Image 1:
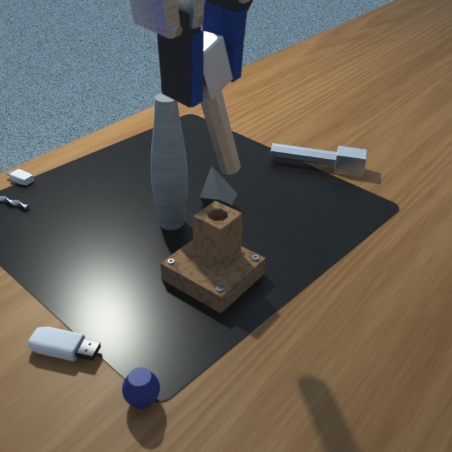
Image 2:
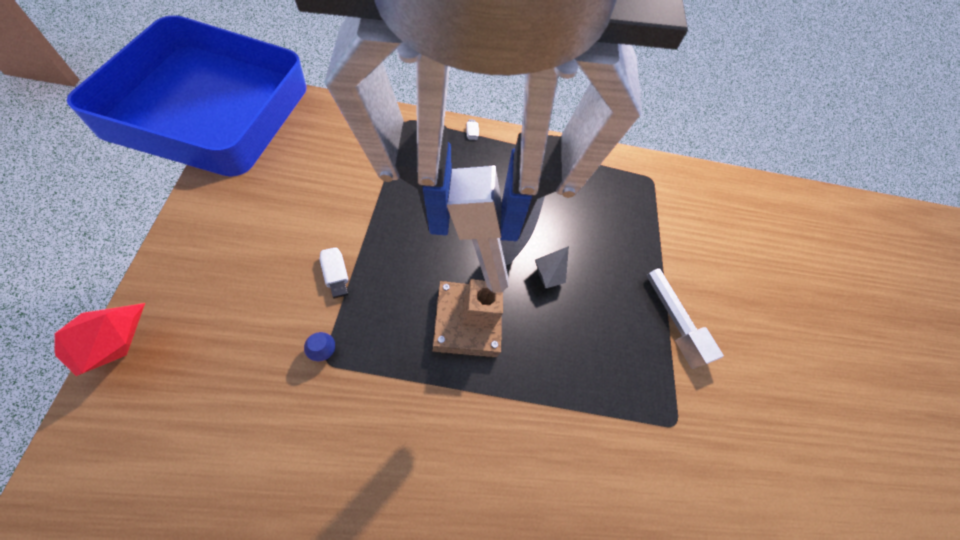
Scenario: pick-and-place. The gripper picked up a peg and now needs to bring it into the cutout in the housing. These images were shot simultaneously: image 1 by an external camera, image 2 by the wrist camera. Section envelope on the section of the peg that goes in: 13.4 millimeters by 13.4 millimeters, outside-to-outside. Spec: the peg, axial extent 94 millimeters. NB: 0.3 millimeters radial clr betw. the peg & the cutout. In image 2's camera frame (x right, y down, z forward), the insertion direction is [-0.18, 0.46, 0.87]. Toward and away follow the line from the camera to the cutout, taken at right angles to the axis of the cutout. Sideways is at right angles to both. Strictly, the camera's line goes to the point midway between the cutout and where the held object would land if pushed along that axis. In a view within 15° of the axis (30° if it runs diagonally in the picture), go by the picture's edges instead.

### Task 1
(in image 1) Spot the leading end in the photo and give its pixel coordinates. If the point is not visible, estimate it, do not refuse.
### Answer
x=230, y=167
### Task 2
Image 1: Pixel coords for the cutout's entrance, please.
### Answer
x=218, y=214
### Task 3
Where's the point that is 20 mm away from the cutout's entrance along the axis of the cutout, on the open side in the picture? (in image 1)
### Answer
x=218, y=190
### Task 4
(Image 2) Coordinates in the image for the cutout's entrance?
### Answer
x=486, y=296
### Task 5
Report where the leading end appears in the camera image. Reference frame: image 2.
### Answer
x=498, y=283
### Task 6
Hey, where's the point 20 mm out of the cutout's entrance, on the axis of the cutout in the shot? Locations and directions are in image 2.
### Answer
x=491, y=284
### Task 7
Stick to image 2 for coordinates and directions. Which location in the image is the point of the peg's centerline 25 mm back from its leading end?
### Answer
x=492, y=263
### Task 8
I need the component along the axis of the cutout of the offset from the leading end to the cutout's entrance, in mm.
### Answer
41.7
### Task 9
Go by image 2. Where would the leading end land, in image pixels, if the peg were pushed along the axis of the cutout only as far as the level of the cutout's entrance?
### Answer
x=486, y=308
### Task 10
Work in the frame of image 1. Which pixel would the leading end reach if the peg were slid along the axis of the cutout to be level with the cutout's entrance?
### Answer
x=228, y=219
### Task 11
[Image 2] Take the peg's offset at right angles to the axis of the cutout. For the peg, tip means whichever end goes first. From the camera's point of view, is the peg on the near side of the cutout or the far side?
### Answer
The near side.
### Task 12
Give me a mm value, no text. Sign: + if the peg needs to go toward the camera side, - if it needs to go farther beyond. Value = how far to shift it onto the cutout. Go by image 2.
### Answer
-8.8
